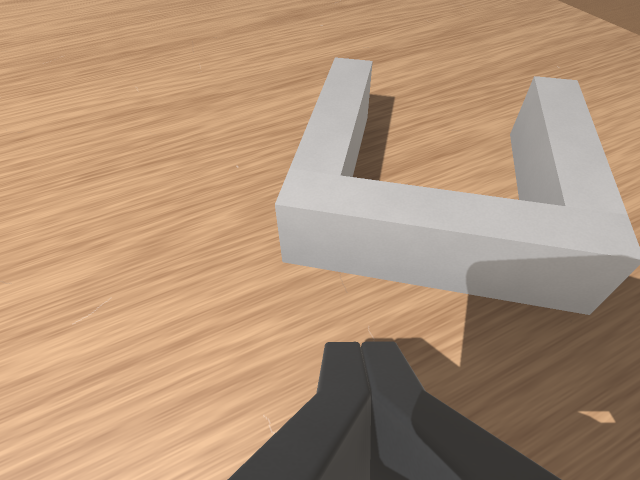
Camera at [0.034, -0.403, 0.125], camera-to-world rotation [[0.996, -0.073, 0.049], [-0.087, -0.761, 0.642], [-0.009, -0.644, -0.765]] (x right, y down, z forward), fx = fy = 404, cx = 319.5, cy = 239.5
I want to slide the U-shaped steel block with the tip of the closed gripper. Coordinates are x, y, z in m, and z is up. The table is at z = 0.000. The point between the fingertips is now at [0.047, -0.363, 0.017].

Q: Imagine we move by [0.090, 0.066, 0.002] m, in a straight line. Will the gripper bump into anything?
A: Yes

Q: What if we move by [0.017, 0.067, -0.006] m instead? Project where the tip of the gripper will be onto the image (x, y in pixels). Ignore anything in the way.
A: [375, 214]
